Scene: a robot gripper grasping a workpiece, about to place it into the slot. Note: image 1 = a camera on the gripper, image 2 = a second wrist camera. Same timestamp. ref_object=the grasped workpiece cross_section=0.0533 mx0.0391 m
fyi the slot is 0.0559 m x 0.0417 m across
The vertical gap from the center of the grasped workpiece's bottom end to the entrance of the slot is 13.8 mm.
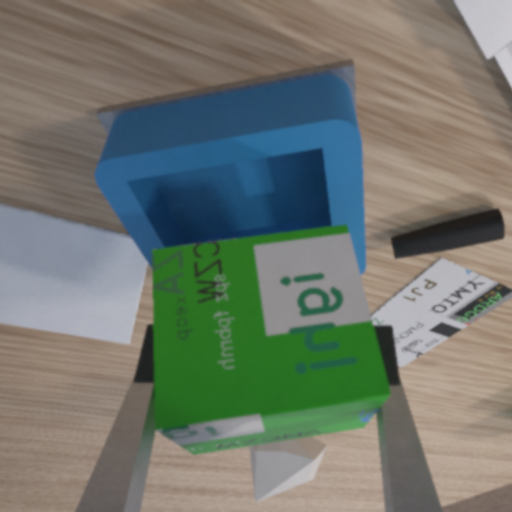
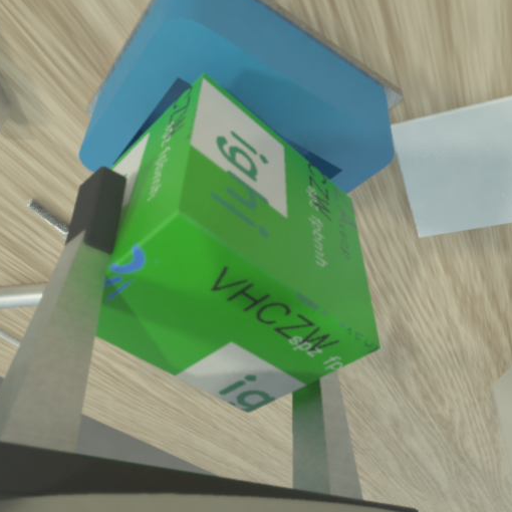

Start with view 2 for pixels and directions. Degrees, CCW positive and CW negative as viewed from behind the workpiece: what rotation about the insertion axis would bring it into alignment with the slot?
8°
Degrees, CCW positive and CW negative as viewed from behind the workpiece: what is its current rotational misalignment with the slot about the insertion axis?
-8°
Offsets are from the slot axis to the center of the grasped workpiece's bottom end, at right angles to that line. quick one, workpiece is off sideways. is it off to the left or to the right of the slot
to the right
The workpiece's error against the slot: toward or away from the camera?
Toward
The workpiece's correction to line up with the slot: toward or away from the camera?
Away
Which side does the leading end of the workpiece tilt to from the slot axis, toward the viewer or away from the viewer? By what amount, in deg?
12 degrees away
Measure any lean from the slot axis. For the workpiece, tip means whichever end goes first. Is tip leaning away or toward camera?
away
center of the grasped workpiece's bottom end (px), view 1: (255, 272)
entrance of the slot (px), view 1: (241, 220)
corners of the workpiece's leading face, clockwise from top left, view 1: (154, 248), (344, 224), (332, 289), (185, 310)
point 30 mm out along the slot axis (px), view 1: (237, 296)
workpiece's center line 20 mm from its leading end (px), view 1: (264, 330)
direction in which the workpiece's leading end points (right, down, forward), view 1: [-0.15, -0.89, 0.42]
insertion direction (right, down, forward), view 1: [-0.03, -0.81, 0.58]
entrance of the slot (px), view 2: (226, 167)
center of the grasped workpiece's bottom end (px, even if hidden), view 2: (231, 183)
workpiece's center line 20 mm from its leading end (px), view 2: (227, 234)
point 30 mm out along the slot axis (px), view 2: (216, 251)
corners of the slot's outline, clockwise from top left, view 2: (178, 77), (343, 170), (260, 231), (112, 164)
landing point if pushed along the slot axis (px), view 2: (235, 146)
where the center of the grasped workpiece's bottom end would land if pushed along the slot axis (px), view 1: (256, 240)
